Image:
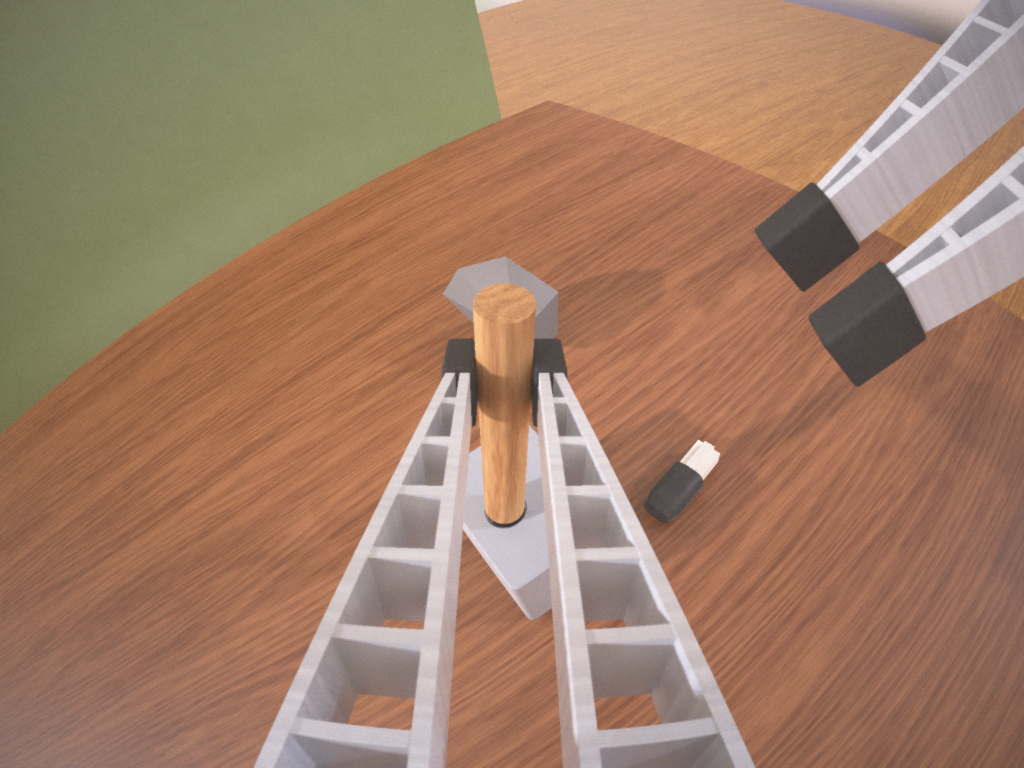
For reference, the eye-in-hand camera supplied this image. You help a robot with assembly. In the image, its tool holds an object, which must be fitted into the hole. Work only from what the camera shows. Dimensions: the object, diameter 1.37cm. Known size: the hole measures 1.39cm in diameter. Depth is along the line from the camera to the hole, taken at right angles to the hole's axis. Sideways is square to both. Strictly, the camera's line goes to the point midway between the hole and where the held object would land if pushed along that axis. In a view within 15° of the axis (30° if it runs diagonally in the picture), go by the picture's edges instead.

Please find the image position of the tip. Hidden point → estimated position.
(504, 506)

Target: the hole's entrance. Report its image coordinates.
(505, 509)

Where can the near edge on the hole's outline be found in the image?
(512, 525)

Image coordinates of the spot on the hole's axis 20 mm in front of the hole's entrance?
(493, 481)

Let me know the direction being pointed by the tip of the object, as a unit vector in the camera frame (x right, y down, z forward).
[0.00, 0.67, 0.74]

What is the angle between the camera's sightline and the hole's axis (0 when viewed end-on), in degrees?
29°

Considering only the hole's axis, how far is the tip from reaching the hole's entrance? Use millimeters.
2.4 mm

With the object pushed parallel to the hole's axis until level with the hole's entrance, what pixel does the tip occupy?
(505, 509)

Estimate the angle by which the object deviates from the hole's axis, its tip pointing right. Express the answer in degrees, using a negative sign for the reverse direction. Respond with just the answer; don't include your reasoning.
-11

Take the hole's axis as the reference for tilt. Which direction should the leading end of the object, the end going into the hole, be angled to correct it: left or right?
right
